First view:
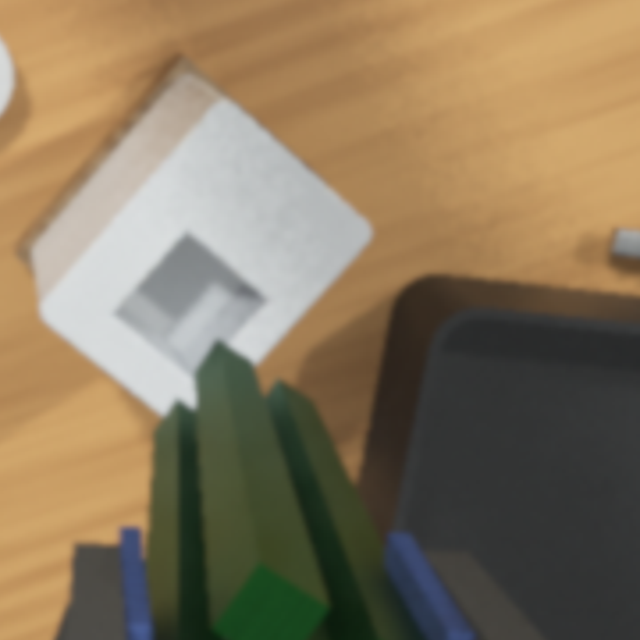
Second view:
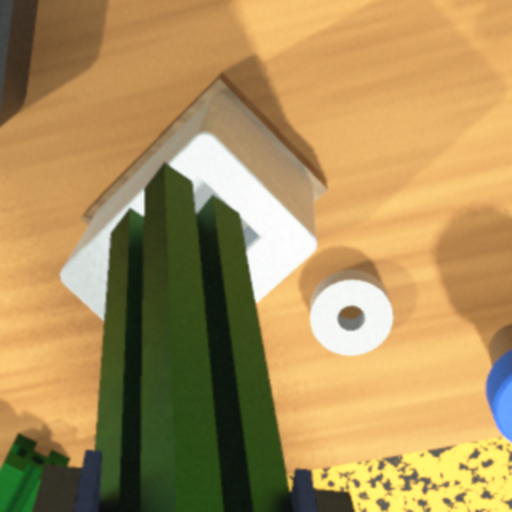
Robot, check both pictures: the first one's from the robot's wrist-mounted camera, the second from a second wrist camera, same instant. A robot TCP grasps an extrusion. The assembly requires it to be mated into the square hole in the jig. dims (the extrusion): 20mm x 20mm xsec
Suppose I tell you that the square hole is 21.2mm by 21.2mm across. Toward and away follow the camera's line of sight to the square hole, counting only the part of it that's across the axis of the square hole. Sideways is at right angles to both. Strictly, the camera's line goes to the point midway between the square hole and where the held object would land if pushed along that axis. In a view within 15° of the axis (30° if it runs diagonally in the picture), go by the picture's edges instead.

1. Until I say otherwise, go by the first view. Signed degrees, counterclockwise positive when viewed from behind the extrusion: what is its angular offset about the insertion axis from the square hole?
+8

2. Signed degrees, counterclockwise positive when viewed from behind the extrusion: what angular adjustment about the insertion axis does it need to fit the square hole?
-8

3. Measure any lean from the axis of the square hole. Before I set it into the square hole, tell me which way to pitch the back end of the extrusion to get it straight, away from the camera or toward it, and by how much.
Away from the camera by 10°

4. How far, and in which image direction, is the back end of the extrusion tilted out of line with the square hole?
3° to the left

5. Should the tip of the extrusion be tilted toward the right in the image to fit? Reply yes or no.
no

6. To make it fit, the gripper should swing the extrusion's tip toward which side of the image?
Left

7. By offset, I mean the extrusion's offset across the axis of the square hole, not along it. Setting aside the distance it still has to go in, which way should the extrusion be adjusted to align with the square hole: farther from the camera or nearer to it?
Nearer

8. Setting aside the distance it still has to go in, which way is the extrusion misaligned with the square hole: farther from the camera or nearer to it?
Farther

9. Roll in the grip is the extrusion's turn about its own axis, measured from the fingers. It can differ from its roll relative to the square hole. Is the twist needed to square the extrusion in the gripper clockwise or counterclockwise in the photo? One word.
counterclockwise
